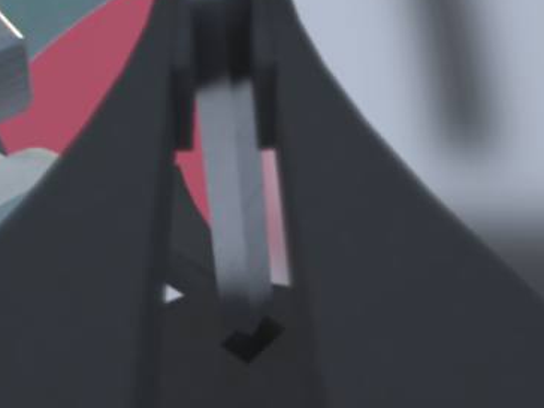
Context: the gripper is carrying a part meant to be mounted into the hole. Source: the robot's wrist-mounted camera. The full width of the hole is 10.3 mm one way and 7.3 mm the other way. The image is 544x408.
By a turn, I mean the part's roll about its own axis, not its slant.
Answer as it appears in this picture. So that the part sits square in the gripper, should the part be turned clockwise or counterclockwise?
counterclockwise

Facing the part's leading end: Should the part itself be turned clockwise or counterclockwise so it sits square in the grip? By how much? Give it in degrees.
clockwise, 27°

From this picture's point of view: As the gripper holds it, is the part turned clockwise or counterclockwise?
clockwise
